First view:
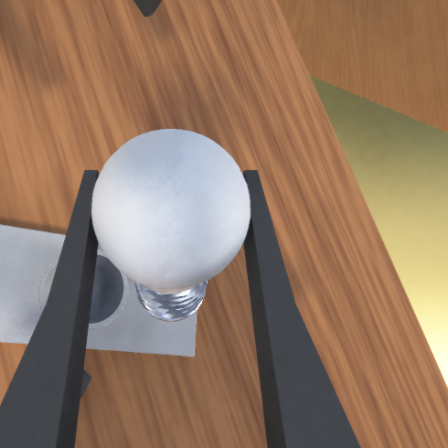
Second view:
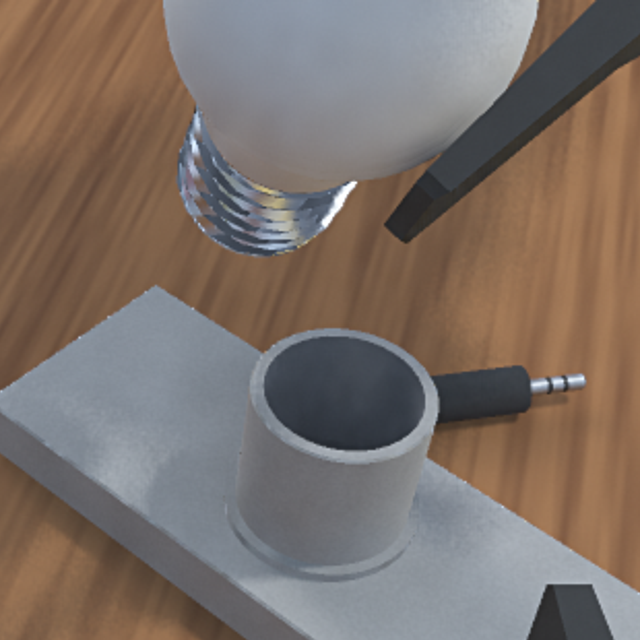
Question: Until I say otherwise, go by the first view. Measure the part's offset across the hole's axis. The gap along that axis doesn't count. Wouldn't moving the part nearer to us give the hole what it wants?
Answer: Yes
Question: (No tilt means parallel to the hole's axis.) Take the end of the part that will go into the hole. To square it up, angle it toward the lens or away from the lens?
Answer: Toward the lens
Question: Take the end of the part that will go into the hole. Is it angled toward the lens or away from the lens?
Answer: Away from the lens
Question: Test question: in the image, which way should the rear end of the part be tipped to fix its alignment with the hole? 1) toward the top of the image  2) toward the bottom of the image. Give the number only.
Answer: 2
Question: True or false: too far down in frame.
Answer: True
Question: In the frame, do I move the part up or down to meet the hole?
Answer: up
